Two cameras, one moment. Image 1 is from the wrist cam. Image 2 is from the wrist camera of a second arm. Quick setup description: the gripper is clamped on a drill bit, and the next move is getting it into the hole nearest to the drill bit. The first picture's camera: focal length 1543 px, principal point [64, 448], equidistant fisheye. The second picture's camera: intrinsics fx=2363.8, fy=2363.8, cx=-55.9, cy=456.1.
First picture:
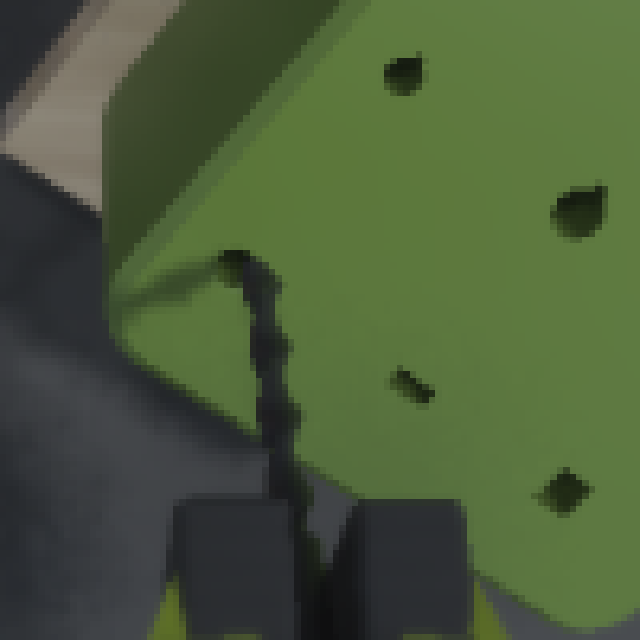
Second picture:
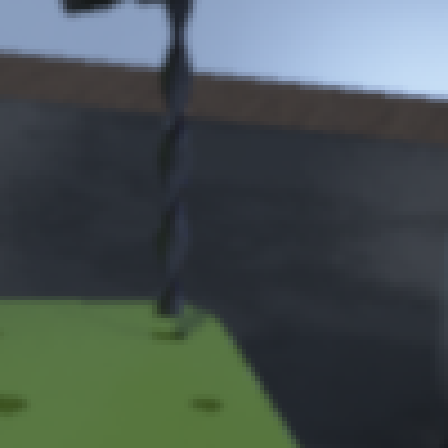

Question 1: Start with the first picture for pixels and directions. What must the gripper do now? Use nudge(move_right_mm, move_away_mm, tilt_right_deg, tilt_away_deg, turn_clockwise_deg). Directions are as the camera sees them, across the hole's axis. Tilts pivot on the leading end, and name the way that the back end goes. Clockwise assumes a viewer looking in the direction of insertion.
nudge(-2.1, 1.1, 2, -4, 0)
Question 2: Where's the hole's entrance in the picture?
[234, 269]
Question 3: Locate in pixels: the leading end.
[260, 270]
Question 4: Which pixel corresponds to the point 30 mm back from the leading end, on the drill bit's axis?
[293, 520]
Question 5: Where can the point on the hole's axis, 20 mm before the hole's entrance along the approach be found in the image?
[256, 404]
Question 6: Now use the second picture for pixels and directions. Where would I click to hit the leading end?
[169, 315]
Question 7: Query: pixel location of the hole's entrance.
[168, 334]
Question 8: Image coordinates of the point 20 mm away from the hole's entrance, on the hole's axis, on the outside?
[181, 149]
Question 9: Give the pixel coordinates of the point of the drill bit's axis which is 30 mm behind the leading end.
[177, 26]
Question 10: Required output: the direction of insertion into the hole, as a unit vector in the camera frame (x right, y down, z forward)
[-0.03, 0.93, 0.36]
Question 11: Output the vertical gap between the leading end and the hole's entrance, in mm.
2.9 mm
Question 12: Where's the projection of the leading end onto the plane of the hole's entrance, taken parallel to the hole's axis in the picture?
[167, 341]
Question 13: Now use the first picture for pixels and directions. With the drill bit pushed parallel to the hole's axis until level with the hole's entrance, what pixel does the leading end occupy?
[257, 253]
